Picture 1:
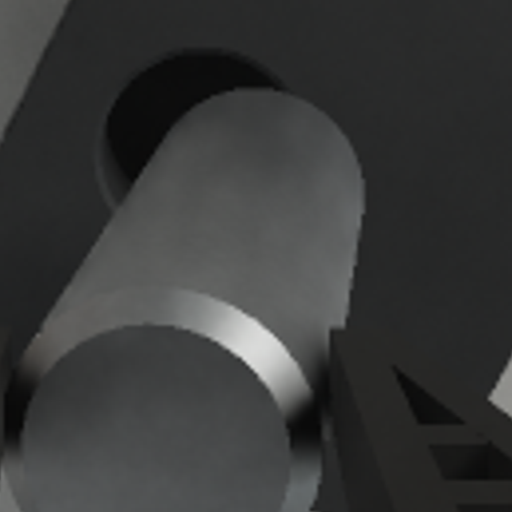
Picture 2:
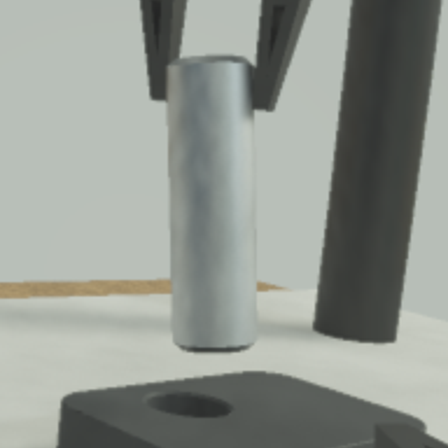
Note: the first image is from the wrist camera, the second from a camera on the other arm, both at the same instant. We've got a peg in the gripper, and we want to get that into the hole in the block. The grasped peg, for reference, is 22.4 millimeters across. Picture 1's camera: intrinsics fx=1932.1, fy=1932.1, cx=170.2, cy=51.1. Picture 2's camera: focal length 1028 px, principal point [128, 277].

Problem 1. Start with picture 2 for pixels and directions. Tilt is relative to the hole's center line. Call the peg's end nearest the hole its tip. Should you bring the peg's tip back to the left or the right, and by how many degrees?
The left, 8°

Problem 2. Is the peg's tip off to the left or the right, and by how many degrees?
The right, 8°

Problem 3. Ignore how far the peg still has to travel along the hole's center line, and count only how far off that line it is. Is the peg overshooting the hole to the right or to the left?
right

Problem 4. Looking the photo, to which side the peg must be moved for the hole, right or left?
Left

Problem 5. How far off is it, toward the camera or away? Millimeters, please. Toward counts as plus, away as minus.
+1.8 mm

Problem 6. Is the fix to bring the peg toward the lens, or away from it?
Away from the lens, 1.8 mm.

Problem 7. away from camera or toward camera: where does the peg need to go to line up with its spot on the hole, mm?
away from camera, 1.8 mm

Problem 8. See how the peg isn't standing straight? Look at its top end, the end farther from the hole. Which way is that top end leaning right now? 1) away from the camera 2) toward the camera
1

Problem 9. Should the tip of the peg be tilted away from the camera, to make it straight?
Yes
